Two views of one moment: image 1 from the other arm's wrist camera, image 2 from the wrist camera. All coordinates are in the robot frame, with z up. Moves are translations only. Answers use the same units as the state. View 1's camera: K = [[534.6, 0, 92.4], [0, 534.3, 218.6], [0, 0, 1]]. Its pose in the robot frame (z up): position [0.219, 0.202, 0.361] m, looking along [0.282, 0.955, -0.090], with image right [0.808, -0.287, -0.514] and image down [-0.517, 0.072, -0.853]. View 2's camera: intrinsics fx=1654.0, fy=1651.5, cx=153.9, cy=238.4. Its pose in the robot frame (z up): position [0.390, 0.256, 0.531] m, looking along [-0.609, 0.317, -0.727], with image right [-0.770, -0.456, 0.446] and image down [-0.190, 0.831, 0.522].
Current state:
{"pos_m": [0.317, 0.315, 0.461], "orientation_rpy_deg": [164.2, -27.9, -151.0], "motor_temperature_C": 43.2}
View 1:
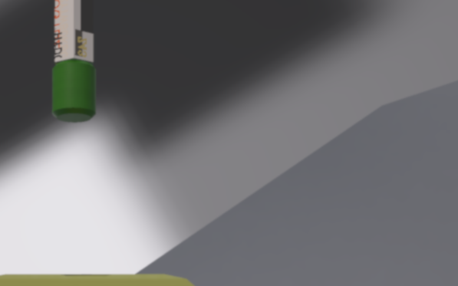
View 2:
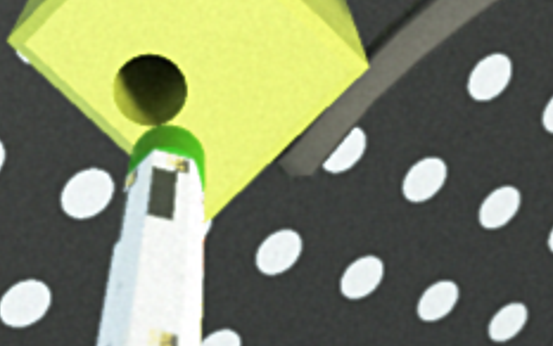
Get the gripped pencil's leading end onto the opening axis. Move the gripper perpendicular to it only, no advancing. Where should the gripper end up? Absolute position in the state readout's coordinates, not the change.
[0.320, 0.317, 0.459]
